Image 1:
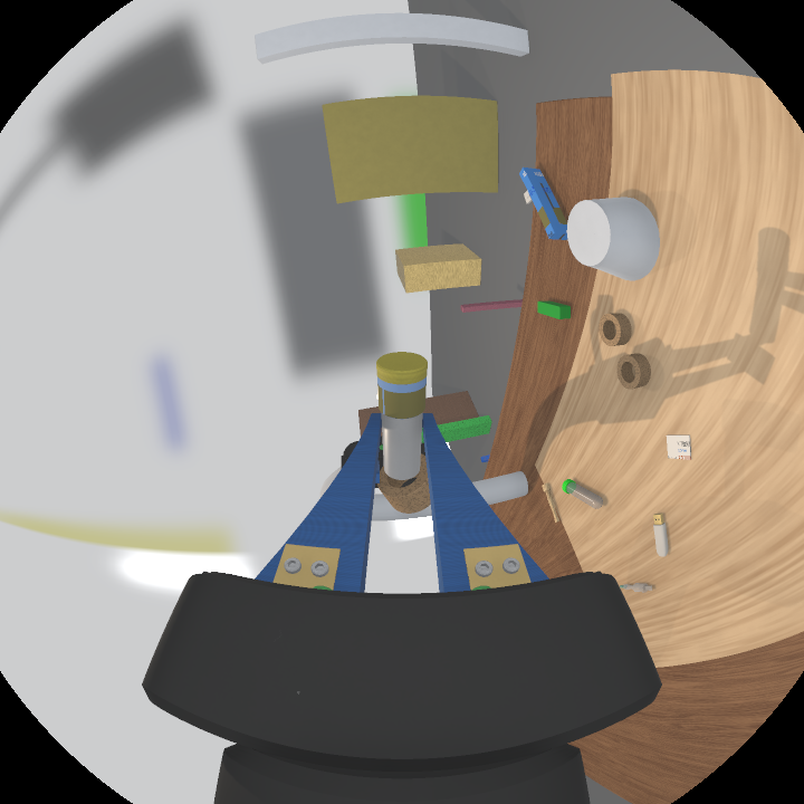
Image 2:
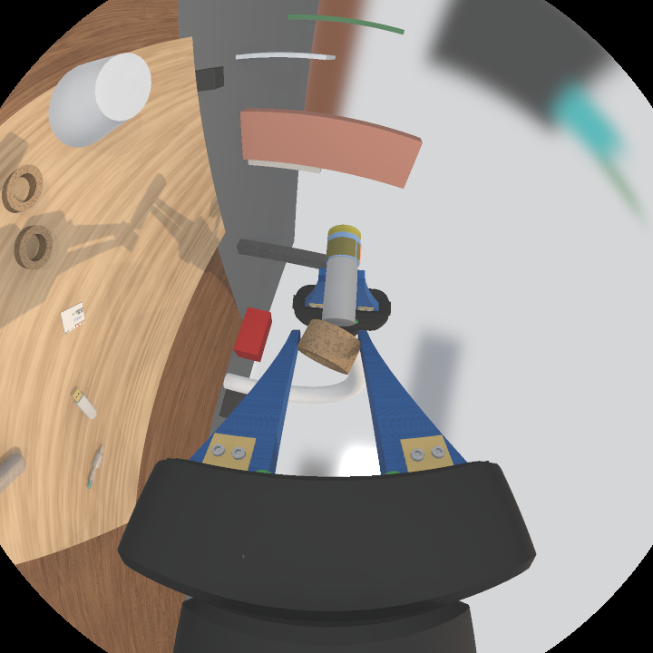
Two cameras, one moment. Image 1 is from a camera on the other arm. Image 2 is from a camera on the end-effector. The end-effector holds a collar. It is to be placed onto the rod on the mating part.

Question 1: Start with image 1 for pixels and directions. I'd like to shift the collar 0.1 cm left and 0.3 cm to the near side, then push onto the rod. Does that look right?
No. Swing the collar's tail end 22° left and 6° to the near side, pivoting on its leading end. Then make that move, and slide it straight on.
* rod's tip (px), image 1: [402, 467]
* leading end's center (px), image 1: [403, 473]
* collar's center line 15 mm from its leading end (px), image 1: [411, 486]
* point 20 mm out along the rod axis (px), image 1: [402, 489]
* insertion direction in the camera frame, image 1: [0.00, -0.86, -0.51]
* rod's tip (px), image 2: [338, 322]
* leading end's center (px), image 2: [336, 333]
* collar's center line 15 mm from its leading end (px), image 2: [325, 354]
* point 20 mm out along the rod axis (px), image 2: [335, 352]
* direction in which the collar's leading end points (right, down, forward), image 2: [0.45, -0.86, 0.25]
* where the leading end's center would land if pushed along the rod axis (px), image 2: [337, 321]
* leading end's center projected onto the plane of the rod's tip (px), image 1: [403, 463]
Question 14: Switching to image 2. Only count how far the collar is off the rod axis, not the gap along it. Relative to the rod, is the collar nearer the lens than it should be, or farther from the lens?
Nearer
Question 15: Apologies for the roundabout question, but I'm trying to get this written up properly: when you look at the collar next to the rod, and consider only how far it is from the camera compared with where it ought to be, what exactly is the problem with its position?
It's too close to the camera
